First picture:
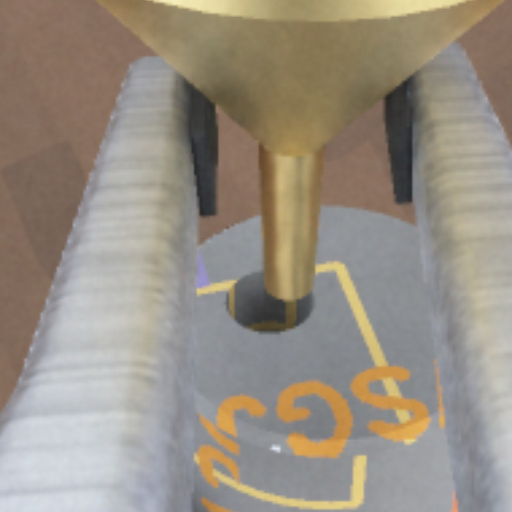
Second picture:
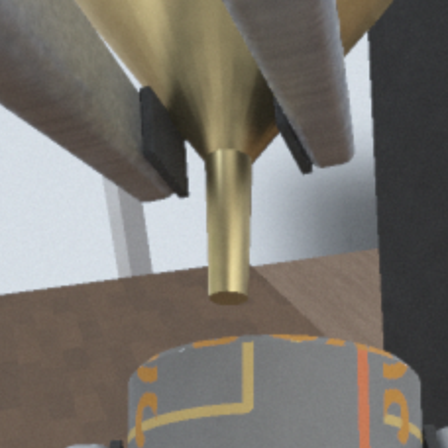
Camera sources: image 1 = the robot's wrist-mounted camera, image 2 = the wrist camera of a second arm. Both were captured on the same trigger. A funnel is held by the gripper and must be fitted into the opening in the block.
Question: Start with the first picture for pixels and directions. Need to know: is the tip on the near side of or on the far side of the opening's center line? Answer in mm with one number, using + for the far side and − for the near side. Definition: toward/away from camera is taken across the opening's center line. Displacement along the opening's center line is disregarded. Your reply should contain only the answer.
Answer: -8.3
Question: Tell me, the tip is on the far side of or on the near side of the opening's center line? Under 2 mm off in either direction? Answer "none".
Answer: Near side
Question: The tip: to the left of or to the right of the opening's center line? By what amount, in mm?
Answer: Right, 2.3 mm
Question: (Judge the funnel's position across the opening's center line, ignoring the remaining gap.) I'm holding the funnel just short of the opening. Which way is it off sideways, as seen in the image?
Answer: Right.
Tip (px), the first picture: [288, 282]
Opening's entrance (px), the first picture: [270, 300]
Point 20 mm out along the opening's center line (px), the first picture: [271, 181]
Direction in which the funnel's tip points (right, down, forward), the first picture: [-0.07, 0.77, 0.63]
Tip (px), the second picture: [228, 298]
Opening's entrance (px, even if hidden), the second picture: [234, 388]
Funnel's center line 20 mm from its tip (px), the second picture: [228, 174]
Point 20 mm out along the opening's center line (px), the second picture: [234, 267]
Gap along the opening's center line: 11.4 mm
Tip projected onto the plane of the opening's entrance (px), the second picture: [228, 371]
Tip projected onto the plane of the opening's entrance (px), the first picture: [287, 349]
